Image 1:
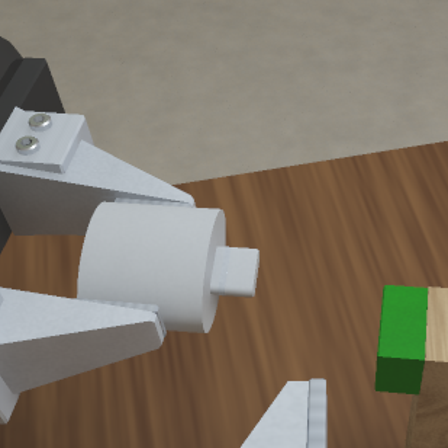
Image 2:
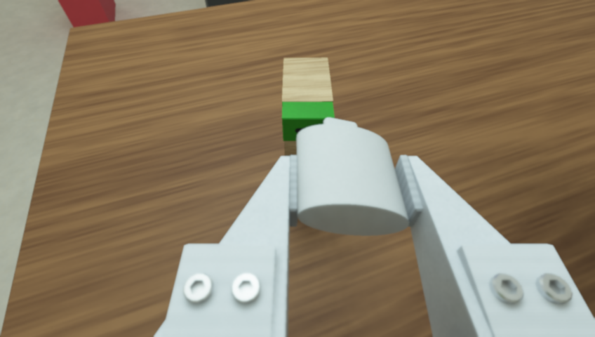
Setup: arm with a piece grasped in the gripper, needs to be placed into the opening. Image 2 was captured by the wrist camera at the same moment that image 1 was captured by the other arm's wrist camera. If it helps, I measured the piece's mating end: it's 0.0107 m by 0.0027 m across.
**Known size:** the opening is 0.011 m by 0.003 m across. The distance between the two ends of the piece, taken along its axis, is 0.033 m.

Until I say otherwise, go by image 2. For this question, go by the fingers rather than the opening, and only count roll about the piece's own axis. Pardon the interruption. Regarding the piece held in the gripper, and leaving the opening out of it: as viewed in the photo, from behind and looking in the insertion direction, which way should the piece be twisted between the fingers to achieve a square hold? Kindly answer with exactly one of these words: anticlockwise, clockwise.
anticlockwise

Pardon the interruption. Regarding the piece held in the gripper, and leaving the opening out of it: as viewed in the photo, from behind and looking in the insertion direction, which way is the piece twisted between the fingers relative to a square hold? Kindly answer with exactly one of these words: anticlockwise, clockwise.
clockwise

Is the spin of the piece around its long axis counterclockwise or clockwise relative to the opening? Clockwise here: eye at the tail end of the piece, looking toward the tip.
clockwise

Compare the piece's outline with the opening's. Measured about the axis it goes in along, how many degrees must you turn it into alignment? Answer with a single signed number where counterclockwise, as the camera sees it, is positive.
+15 degrees

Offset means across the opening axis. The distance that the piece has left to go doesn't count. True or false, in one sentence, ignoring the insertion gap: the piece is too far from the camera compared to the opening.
False, it is not too far from the camera.

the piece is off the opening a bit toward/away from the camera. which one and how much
toward, 27 mm

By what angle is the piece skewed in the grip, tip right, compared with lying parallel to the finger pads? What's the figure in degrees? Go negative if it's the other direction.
-1

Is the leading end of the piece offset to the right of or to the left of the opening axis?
right

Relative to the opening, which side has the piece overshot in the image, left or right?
Right
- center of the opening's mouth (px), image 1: [378, 337]
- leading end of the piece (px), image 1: [256, 273]
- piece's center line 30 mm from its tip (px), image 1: [112, 263]
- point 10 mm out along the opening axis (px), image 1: [337, 334]
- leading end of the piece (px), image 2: [340, 123]
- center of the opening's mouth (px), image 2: [307, 130]
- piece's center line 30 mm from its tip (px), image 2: [352, 208]
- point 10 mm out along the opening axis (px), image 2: [308, 147]
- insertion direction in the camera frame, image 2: [-0.01, -0.78, 0.63]
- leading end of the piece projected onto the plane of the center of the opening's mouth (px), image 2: [333, 73]
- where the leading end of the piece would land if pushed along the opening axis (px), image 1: [382, 282]
